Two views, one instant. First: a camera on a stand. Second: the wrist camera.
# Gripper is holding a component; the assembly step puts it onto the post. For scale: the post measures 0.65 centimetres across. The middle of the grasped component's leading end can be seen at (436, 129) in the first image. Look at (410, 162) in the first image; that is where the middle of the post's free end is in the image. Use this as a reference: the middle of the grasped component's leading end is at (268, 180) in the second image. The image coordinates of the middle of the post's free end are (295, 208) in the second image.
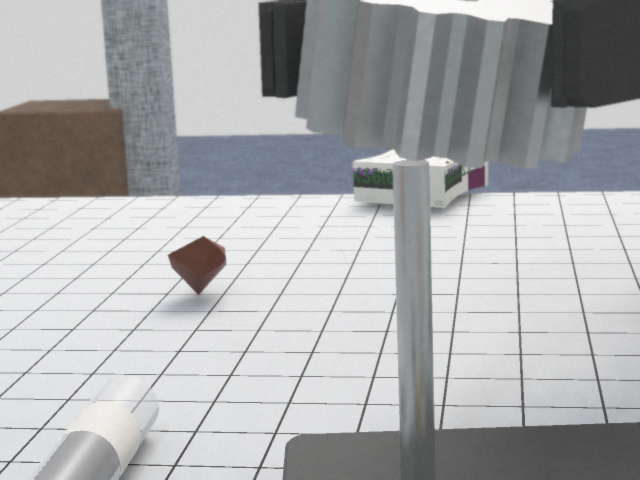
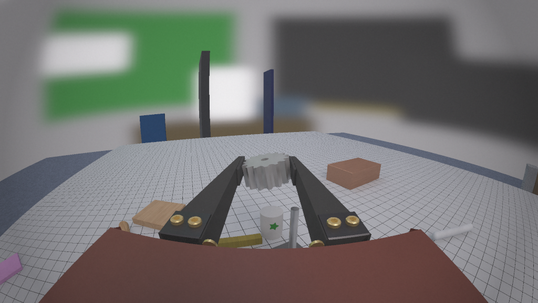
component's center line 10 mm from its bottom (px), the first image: (445, 60)
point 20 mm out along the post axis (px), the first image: (408, 47)
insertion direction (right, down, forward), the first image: [0.04, 0.97, 0.24]
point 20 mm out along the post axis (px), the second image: (296, 184)
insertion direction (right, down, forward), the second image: [0.00, 0.97, 0.23]
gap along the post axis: 11.3 mm
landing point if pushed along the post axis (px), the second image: (268, 191)
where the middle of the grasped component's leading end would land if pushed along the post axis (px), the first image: (437, 205)

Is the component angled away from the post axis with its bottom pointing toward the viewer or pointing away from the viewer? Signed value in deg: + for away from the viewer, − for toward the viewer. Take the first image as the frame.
+4

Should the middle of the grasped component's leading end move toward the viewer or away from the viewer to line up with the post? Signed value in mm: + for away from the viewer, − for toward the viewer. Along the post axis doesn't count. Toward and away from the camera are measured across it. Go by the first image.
+36.0

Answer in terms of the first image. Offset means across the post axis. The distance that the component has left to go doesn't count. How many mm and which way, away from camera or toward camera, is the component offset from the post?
36.0 mm toward the camera.

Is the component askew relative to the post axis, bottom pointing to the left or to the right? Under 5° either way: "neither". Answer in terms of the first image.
left

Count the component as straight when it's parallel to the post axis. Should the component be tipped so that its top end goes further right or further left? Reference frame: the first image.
left

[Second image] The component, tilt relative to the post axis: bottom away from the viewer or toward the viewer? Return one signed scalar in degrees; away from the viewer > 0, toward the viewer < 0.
+1

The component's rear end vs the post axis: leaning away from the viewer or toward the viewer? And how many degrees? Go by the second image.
1° toward
